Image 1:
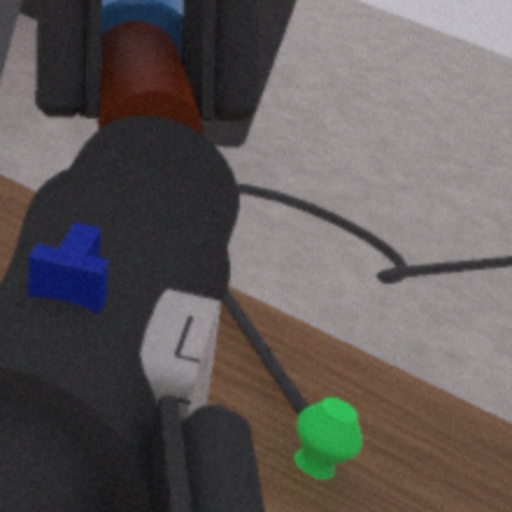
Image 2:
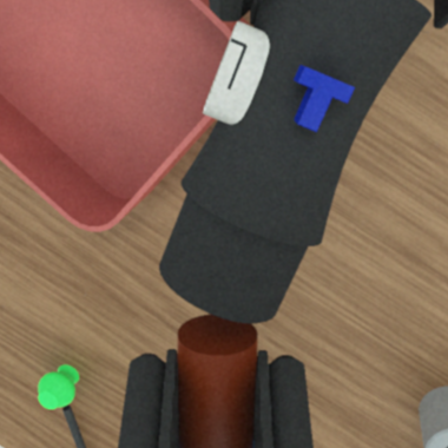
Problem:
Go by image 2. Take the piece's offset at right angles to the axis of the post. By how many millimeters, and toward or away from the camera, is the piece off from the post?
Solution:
4.3 mm away from the camera.
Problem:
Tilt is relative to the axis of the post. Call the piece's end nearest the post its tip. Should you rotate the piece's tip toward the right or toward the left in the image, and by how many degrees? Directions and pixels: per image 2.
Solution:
Toward the right, 21°
